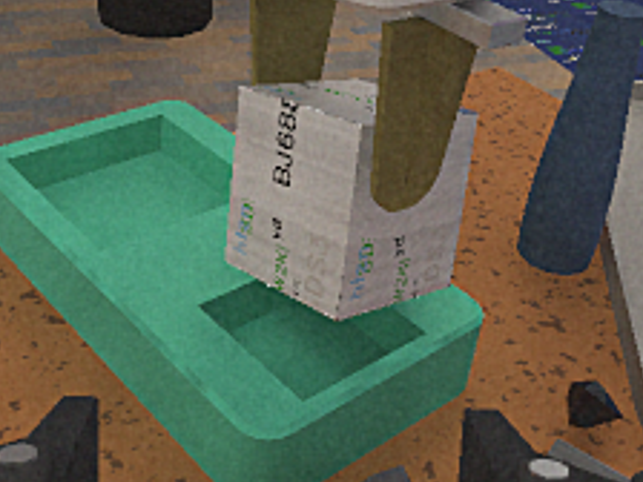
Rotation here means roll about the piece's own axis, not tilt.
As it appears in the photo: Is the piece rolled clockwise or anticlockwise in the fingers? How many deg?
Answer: Anticlockwise, 4°
